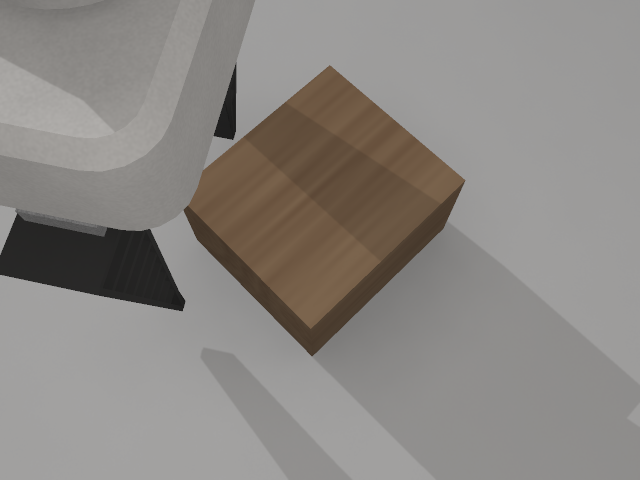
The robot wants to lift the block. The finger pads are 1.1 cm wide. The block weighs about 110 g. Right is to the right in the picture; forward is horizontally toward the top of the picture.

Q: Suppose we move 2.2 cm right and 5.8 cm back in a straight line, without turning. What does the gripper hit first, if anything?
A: The block
